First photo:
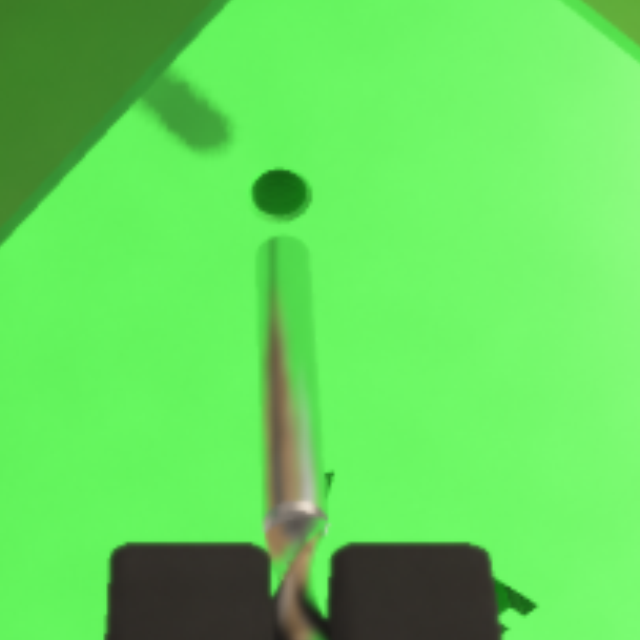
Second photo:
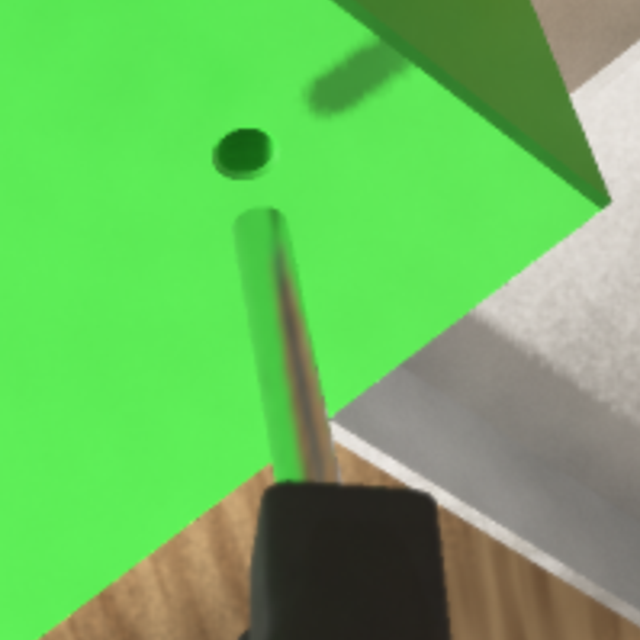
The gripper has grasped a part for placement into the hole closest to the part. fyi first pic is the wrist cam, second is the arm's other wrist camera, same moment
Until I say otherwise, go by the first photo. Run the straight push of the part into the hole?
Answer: Yes. It's lined up and straight, so slide it straight in.
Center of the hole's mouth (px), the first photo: (278, 195)
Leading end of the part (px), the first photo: (282, 254)
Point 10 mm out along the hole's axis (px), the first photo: (284, 294)
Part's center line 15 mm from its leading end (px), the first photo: (290, 425)
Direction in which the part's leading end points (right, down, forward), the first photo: [-0.01, -0.52, 0.85]
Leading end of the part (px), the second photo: (259, 224)
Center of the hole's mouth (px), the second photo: (246, 154)
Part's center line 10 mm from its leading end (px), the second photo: (283, 351)
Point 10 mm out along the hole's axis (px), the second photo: (268, 271)
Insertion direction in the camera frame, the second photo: [-0.13, -0.63, 0.77]
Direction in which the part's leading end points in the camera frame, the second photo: [-0.13, -0.62, 0.77]
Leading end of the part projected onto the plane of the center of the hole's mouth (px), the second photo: (246, 154)
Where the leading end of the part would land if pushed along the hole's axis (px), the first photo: (279, 195)
